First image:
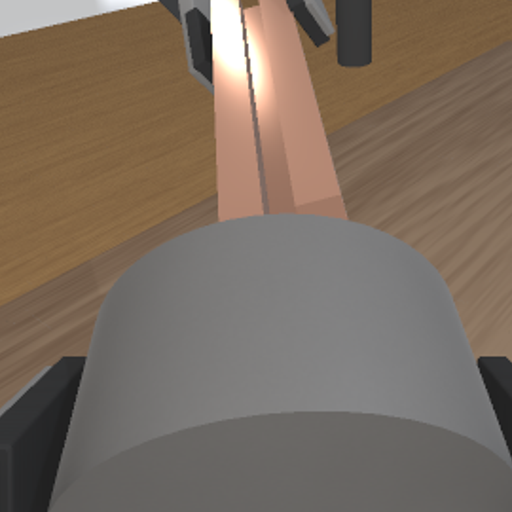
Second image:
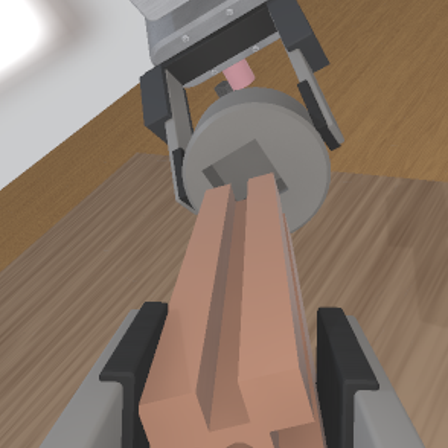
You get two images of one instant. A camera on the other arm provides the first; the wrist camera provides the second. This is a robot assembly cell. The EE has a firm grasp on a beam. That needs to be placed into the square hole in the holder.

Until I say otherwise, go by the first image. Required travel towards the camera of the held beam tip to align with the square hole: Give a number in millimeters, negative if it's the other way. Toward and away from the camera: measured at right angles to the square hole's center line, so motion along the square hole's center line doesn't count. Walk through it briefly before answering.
The first image: leading end at (294, 249), square hole at (304, 334)
The second image: leading end at (248, 213), square hole at (245, 180)
Let g be the gap along the axis, d the offset away from the first image's camera, and s the offset to the right in the first image
s ≈ -0.5 mm
In the first image it looks 20.5 mm out along the axis: 0.8 g - 0.6 d = 20.5
In the second image it looks 14.2 mm out along the axis: 0.39 g + 0.8 d + 0.46 s = 14.2
Solving: g = 28.7 mm, d = 4.1 mm
Answer: +4.1
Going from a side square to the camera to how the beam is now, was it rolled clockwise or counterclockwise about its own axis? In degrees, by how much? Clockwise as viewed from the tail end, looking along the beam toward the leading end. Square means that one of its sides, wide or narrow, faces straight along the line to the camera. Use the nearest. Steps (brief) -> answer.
Across its leading end, its midline runs from (237, 263) to (351, 234)
Square to the camera, that would run from (235, 258) to (352, 239)
So it's rolled about 8° clockwise
Answer: 8° clockwise
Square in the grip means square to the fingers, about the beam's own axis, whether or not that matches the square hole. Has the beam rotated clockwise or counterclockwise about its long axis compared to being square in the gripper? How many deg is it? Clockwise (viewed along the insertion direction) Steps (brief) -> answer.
Across its leading end, its midline runs from (237, 263) to (351, 234)
Square in the fingers, that would run from (244, 273) to (346, 223)
So it's rolled about 17° counterclockwise
Answer: 17° counterclockwise
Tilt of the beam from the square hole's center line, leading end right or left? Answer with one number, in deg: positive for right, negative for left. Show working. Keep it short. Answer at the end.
Leading end at (294, 249)
50 mm back along its center line: (274, 127)
If it were straight, that would be at (283, 137)
The difference has a component of 7.9 px left
At about 3.11 px/mm, that's 7.9 / 3.11 = 2.5 mm
Its tail end leans asin(2.5 / 50) = 3° that way, so its leading end points right
Answer: +3
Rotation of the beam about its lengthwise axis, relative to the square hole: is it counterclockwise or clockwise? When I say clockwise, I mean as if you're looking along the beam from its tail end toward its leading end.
Clockwise
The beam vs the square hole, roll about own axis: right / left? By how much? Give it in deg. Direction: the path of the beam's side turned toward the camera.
17° left
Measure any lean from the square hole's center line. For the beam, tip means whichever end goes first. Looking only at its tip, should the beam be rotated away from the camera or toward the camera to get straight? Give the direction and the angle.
Toward the camera, 5°
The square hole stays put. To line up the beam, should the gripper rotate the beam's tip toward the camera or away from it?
Rotate the tip 5° toward the camera.
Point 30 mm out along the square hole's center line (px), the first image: (294, 233)
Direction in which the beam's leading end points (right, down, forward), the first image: [0.12, 0.63, -0.77]
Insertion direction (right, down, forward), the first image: [0.07, 0.56, -0.82]
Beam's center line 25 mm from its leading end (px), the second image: (247, 237)
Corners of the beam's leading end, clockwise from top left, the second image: (205, 190), (273, 172), (291, 236), (225, 253)
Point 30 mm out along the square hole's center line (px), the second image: (243, 207)
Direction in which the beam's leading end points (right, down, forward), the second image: [0.02, -0.17, 0.99]
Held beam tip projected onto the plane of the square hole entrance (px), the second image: (250, 186)
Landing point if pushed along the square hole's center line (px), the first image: (303, 346)
